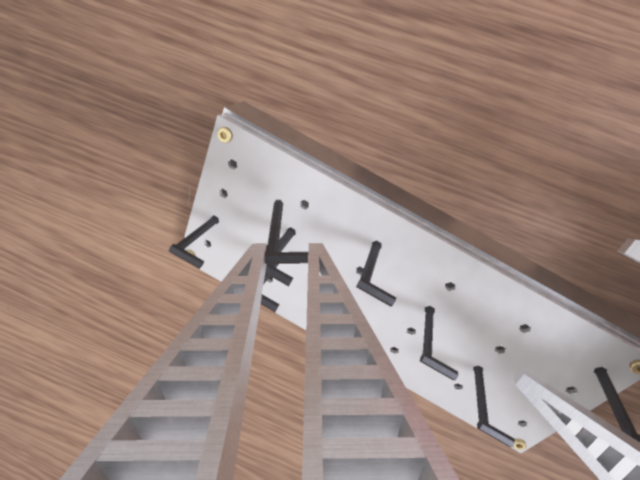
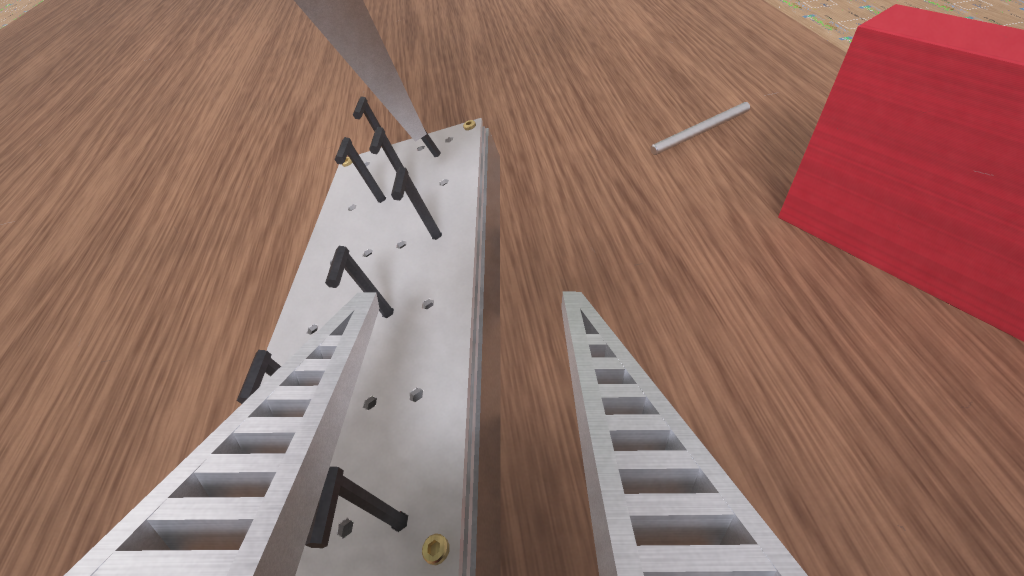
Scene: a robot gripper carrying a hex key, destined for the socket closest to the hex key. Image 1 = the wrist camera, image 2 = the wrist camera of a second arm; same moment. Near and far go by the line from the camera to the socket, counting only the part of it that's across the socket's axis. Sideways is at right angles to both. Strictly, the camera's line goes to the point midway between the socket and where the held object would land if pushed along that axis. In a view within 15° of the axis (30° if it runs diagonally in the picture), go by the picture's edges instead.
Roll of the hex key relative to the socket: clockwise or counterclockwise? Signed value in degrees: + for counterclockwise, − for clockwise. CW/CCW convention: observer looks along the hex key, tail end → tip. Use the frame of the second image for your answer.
24
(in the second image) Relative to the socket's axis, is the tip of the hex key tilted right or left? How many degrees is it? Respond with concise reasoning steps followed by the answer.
Tip at [437, 153]
10 mm back along its center line: [426, 139]
If it were straight, that would be at [427, 133]
The difference has a component of 2.9 px left
At about 2.43 px/mm, that's 2.9 / 2.43 = 1.2 mm
Its tail end leans asin(1.2 / 10) = 7° that way, so its tip points right
=> Right, 7 degrees
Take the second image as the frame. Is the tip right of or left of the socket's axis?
Right
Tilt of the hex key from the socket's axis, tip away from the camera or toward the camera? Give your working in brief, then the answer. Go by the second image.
If it were straight, the hex key would be seen about 62° from end-on
It's seen about 44° from end-on
Its tail end leans 62 - 44 = 18° toward the camera, so its tip points away from the camera
=> Away
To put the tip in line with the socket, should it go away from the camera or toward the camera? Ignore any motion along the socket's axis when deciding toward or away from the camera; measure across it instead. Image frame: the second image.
Toward
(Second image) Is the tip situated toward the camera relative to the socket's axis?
No
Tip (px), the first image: [278, 202]
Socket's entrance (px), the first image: [304, 204]
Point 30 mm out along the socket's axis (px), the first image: [275, 237]
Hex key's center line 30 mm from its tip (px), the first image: [272, 250]
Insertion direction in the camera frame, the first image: [0.29, -0.46, 0.84]
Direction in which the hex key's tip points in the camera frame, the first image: [-0.02, -0.60, 0.80]
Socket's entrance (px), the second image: [443, 182]
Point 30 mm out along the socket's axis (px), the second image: [412, 120]
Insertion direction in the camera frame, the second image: [0.29, 0.63, 0.72]
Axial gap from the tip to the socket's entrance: 9.1 mm
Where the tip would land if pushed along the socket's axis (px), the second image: [445, 171]
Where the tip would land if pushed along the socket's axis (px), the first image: [287, 194]
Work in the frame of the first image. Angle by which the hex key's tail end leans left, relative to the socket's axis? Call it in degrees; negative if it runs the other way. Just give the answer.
-18
